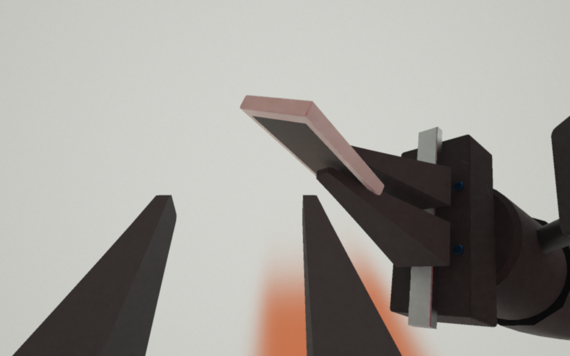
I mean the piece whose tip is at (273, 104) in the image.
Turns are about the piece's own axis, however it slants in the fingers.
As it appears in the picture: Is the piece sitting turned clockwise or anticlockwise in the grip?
clockwise

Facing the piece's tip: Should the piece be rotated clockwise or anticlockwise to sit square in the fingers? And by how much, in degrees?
18° anticlockwise

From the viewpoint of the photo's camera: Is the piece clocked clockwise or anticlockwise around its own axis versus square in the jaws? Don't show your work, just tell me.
clockwise

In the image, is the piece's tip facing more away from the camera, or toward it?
toward

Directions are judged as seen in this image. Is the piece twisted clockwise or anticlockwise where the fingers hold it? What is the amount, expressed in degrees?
18° clockwise
